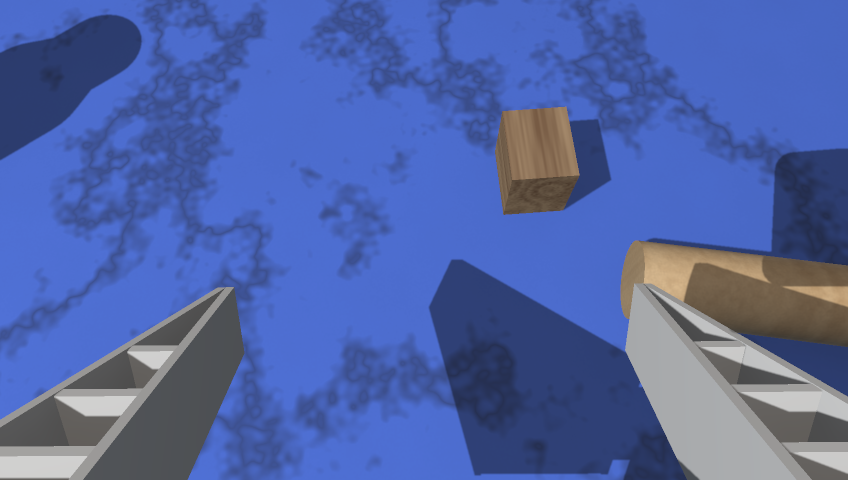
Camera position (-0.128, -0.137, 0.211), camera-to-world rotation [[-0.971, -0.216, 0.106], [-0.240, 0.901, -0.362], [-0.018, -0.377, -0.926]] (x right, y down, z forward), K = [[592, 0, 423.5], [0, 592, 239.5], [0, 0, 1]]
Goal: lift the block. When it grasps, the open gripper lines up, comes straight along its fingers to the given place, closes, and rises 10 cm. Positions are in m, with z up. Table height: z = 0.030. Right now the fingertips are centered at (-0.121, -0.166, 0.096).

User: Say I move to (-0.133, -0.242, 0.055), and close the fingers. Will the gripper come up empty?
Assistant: No

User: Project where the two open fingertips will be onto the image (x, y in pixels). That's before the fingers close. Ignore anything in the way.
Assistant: (403, 129) and (657, 126)

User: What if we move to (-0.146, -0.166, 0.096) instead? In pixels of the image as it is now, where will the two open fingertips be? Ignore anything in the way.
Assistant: (356, 349) and (756, 346)

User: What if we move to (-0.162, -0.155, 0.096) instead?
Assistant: (423, 424) and (844, 422)

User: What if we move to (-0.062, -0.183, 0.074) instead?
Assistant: (71, 224) and (375, 221)

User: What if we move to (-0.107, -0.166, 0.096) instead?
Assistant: (175, 305) and (560, 301)
